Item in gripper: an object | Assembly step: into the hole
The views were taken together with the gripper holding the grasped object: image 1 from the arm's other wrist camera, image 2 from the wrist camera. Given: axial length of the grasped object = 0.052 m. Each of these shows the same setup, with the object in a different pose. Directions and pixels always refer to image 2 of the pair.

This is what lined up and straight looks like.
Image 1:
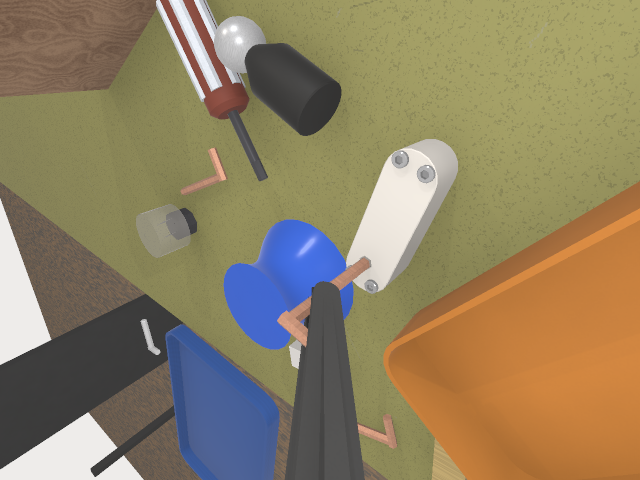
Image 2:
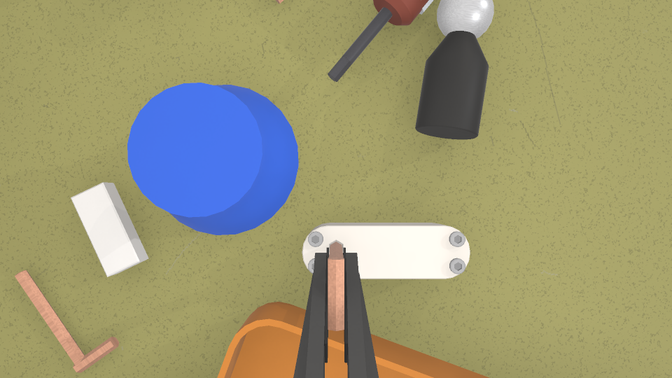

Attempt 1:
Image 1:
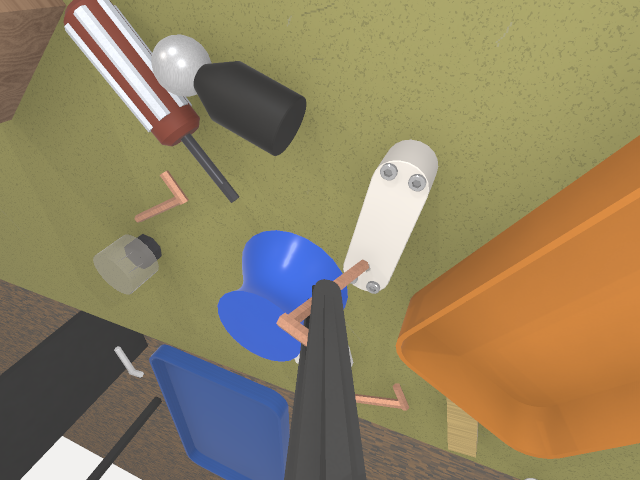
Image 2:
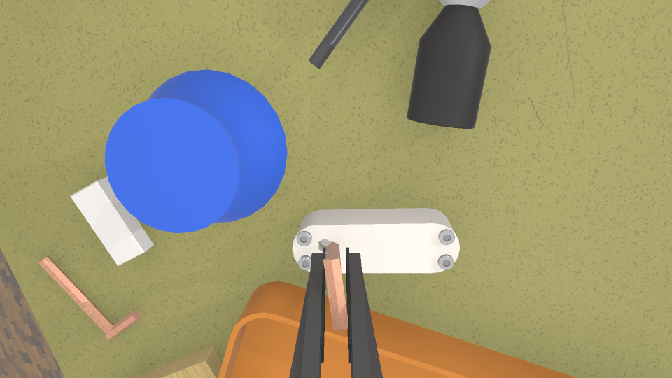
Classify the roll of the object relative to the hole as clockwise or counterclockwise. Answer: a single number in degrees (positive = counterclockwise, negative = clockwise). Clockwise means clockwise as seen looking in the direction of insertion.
6
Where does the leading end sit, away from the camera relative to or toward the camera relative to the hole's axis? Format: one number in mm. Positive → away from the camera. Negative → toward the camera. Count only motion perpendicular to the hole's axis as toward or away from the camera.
-1.0
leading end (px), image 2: (333, 248)
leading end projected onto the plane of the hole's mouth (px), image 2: (334, 245)

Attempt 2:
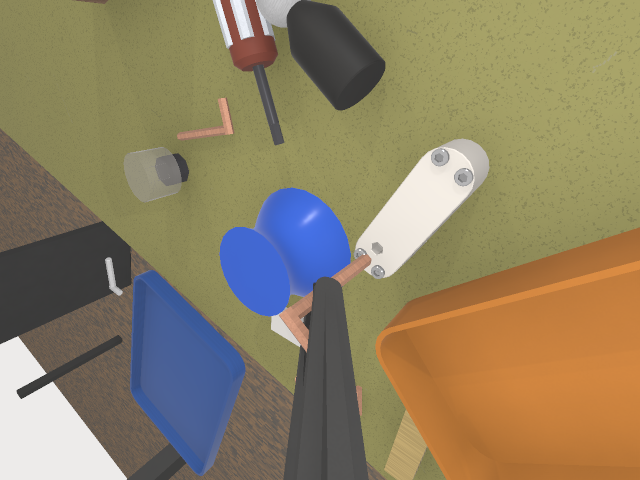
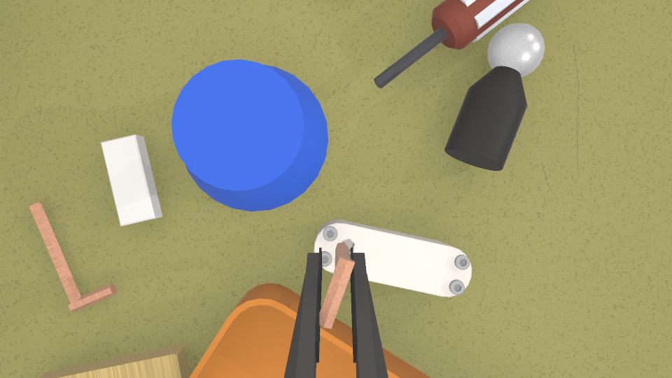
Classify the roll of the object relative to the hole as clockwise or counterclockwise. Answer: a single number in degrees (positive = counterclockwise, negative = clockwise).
-7
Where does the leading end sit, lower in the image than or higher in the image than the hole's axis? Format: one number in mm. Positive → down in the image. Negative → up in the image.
-0.1
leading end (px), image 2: (341, 248)
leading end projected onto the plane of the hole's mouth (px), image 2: (341, 245)
